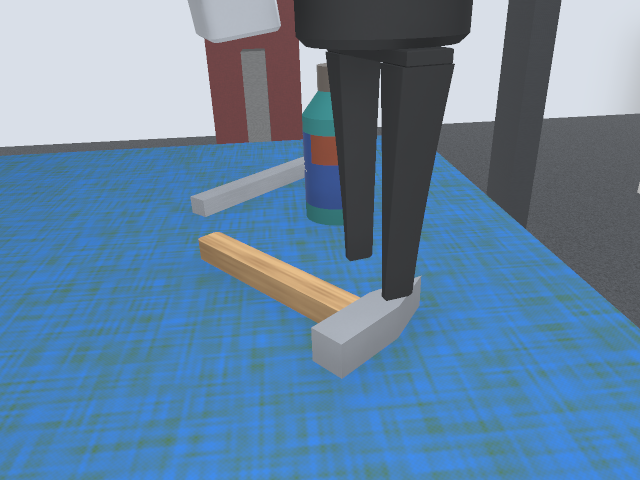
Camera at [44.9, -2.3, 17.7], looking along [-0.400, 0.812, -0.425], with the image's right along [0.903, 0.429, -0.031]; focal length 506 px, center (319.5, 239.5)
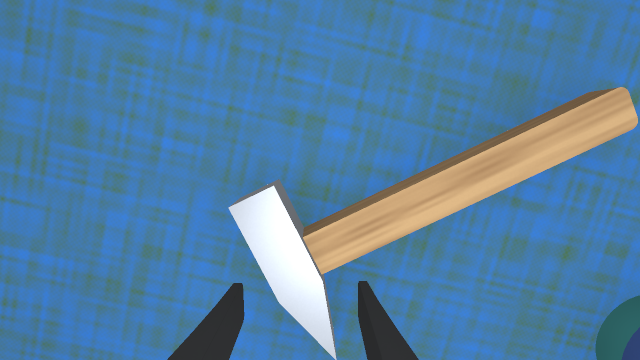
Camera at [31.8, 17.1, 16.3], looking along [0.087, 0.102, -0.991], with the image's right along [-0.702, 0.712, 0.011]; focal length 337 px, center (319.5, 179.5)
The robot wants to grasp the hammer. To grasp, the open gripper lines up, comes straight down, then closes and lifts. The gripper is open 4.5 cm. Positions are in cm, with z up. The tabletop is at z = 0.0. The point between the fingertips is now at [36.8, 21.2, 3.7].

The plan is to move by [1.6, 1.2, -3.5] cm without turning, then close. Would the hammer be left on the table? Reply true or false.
false

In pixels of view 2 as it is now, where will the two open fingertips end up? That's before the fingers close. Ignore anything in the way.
[254, 302] and [343, 301]

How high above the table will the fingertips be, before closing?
0.2 cm

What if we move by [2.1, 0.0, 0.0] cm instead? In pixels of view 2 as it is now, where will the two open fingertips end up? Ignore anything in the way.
[207, 336] and [320, 334]

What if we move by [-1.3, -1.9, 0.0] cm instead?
[231, 245] and [347, 244]

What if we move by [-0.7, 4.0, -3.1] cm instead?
[326, 313] and [417, 311]
